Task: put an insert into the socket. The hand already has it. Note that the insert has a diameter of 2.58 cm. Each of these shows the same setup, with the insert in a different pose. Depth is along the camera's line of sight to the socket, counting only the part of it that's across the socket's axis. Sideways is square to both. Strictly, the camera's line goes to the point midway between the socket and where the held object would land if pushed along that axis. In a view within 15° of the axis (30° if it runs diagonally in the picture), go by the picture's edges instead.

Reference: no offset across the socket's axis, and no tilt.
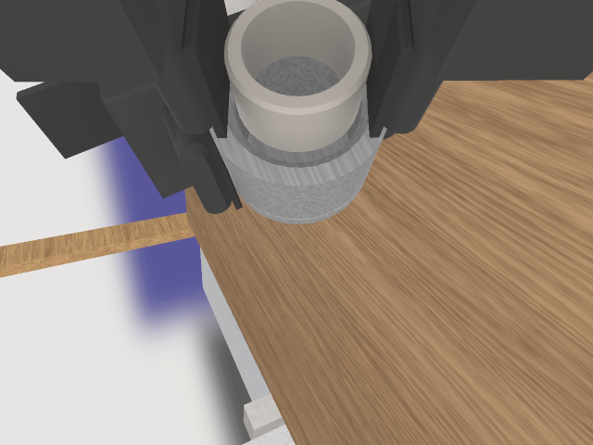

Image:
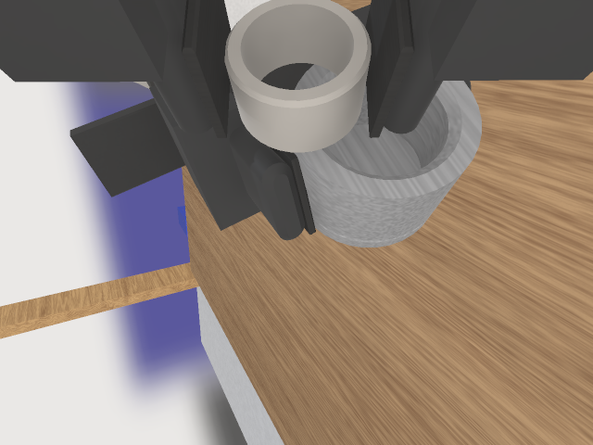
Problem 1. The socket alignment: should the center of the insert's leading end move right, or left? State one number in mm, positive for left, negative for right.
-17.7
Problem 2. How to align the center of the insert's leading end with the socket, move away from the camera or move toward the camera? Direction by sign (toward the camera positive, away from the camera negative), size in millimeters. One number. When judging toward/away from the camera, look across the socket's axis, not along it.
+0.3
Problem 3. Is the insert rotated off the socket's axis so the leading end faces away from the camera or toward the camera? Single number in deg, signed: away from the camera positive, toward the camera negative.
+2
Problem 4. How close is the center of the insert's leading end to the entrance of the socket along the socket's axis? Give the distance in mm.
0.7 mm

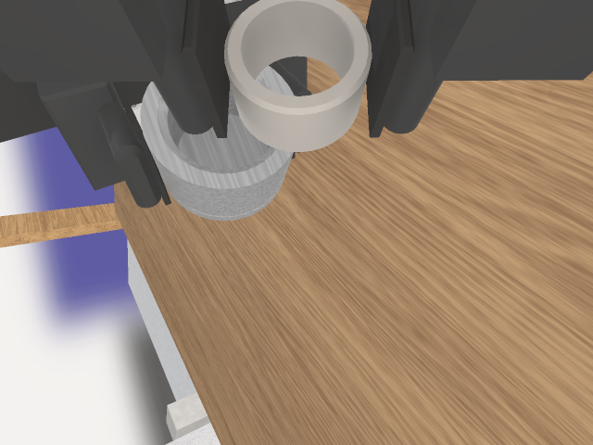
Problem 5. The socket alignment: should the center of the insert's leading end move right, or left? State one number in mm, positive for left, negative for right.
+16.2
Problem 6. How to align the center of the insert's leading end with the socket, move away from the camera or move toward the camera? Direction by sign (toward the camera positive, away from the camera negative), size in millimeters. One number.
-3.6
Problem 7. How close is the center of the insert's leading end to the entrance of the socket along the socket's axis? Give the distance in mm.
18.2 mm

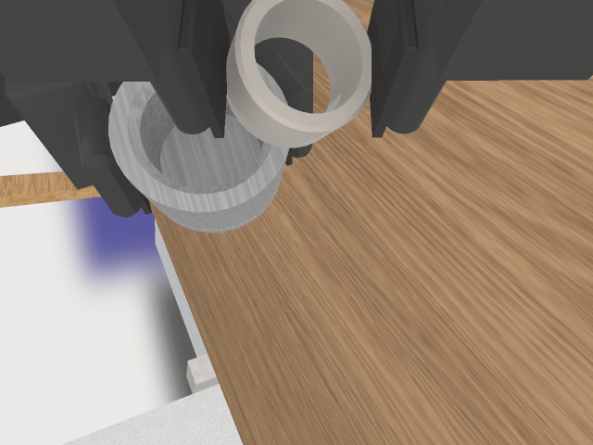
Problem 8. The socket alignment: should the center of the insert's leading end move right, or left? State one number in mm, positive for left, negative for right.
+17.9
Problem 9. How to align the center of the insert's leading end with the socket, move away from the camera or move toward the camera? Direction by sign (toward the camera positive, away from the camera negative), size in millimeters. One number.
+4.7
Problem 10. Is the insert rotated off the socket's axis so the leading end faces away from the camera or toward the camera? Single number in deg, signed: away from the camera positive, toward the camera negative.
+10
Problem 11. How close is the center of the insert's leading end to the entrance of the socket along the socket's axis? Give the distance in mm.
8.3 mm

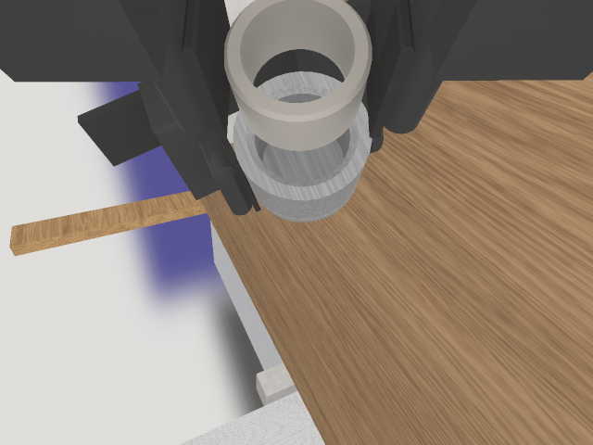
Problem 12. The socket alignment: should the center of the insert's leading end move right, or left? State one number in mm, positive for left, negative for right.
-0.3
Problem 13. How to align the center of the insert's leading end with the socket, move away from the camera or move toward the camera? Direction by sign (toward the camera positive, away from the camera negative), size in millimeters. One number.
-4.1
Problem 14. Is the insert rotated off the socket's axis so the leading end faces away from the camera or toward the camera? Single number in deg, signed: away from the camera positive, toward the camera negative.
+2
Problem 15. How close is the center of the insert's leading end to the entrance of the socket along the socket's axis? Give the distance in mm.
28.1 mm

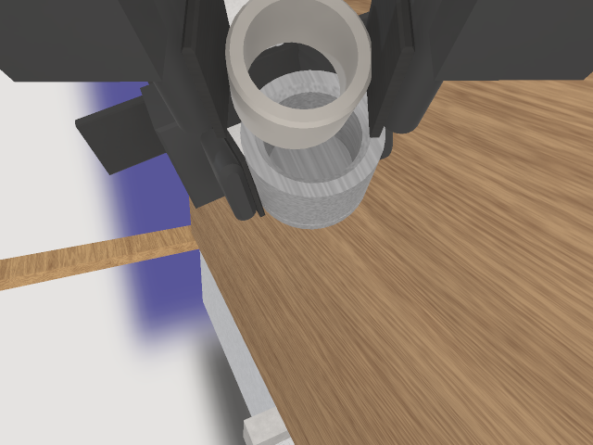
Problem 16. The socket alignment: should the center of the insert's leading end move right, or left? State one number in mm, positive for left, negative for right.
-4.8
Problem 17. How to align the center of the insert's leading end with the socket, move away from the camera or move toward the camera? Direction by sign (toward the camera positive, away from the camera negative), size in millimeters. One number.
-5.1
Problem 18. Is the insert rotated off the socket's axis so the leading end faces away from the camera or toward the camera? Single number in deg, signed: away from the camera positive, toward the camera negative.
+14
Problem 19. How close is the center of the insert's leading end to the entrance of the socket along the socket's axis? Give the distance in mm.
23.7 mm

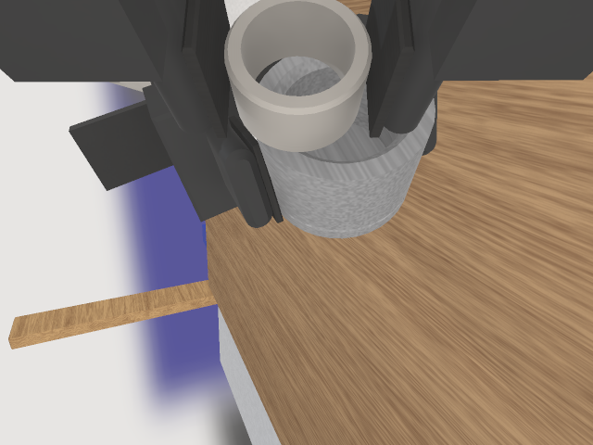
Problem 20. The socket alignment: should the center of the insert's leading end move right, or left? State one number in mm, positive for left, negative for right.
-9.3
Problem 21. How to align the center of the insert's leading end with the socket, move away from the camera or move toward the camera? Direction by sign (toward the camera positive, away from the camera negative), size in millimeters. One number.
-1.1
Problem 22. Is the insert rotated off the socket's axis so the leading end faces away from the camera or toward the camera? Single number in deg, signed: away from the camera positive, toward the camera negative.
+10
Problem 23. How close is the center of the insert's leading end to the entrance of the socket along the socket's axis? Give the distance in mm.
3.6 mm

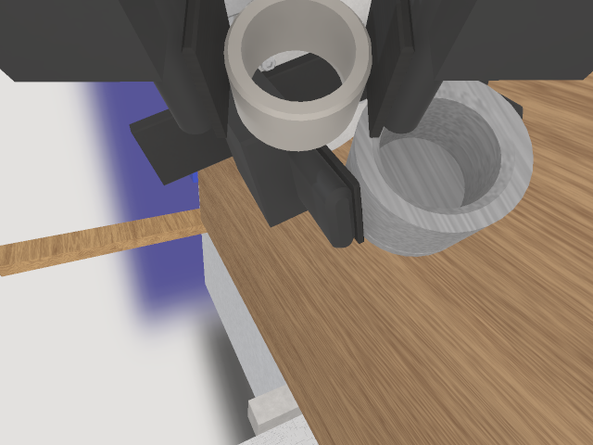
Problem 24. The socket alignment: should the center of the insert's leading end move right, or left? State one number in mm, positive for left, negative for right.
-33.5
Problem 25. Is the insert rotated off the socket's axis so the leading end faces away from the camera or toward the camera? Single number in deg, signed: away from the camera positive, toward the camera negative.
+3
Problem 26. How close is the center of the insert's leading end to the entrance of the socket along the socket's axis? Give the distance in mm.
8.0 mm
